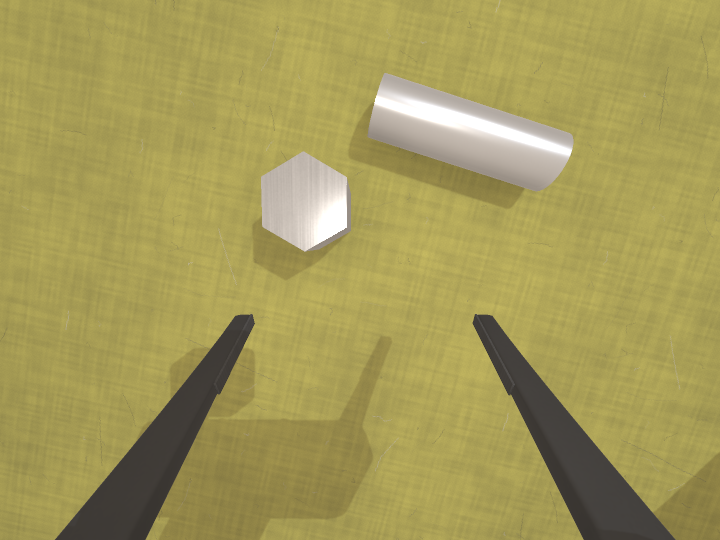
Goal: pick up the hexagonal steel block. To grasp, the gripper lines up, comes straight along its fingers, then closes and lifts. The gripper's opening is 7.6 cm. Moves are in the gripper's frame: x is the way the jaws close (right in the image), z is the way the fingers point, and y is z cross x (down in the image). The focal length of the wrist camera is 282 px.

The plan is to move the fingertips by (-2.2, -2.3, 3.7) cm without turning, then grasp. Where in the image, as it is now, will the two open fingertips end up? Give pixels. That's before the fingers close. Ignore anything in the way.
(221, 217) and (402, 217)

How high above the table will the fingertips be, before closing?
3.6 cm

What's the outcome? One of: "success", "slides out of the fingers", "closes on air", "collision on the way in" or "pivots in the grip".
success
